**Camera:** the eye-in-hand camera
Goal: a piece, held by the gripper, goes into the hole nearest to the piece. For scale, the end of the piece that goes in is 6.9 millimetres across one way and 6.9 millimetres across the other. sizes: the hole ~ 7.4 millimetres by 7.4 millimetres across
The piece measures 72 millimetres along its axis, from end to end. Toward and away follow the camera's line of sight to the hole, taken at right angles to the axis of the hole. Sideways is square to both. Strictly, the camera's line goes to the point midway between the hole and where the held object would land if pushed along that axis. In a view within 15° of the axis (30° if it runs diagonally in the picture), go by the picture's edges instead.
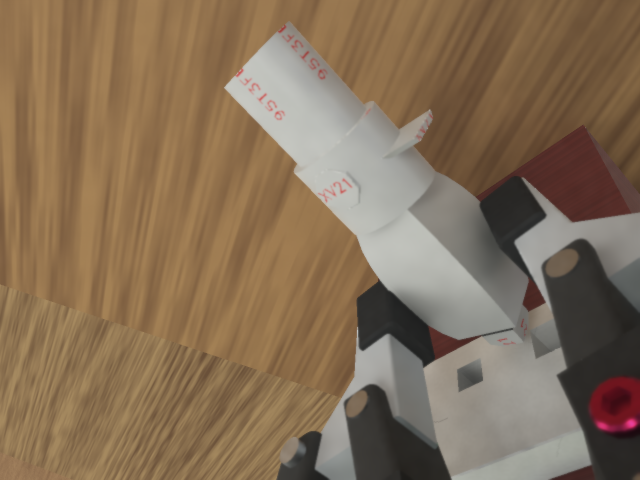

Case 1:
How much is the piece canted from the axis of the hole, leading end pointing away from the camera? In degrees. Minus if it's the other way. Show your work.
Leading end at (516, 335)
50 mm back along its center line: (344, 151)
If it were straight, that would be at (337, 166)
The difference has a component of 6.6 px farther from the camera
At about 1.6 px/mm, that's 6.6 / 1.6 = 4.1 mm
Its back end leans asin(4.1 / 50) = 5° that way, so its leading end points closer to the camera
=> -5

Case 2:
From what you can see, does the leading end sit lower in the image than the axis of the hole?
yes

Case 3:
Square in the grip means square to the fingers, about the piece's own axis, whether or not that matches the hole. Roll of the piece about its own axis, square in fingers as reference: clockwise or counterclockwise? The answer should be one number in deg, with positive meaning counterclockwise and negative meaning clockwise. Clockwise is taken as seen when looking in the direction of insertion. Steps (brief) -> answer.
Across its leading end, its midline runs from (506, 337) to (526, 333)
Square in the fingers, that would run from (506, 341) to (526, 329)
So it's rolled about 28° clockwise
=> -28

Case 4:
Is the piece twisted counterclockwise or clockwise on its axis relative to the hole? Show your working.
Across its leading end, its midline runs from (506, 337) to (526, 333)
Matched to the hole, that would run from (505, 340) to (526, 330)
So it's rolled about 19° clockwise
=> clockwise

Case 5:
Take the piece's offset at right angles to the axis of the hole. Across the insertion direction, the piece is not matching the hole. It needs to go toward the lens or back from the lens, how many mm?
Toward the lens, 4.4 mm.

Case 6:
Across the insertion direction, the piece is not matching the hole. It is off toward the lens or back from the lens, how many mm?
Back from the lens, 4.4 mm.

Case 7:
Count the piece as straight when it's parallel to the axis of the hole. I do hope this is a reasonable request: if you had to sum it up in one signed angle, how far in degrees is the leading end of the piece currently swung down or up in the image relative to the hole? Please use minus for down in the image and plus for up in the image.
-3°

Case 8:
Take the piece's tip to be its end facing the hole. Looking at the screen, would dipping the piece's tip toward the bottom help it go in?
No
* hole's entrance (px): (549, 335)
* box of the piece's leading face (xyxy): [503, 323, 528, 346]
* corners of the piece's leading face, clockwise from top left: (508, 328), (528, 323), (523, 342), (503, 346)
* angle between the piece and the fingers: 95°
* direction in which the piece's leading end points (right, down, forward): [0.68, 0.68, 0.27]
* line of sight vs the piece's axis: 55°
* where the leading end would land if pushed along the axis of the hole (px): (521, 340)
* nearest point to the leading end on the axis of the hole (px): (544, 330)
